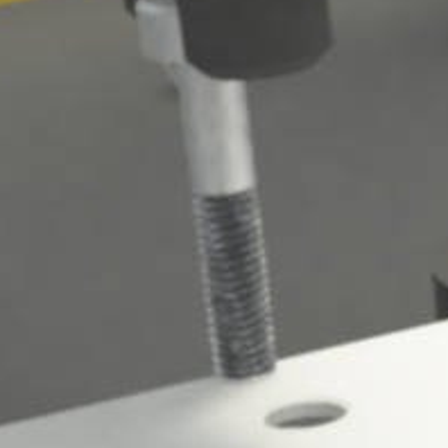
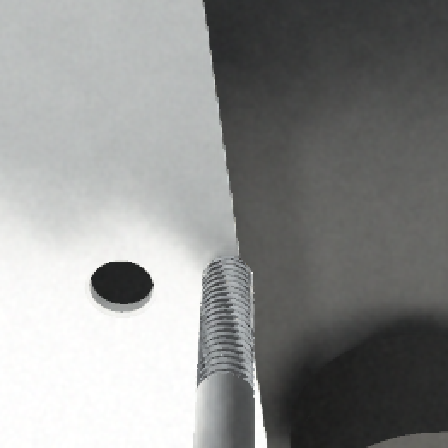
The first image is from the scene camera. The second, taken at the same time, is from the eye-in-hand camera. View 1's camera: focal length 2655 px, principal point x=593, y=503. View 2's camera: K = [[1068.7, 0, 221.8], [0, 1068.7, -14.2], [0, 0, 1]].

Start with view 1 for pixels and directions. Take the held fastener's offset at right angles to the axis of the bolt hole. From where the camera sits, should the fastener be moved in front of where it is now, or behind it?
in front
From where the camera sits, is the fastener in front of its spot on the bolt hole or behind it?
behind
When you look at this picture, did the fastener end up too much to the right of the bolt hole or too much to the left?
left
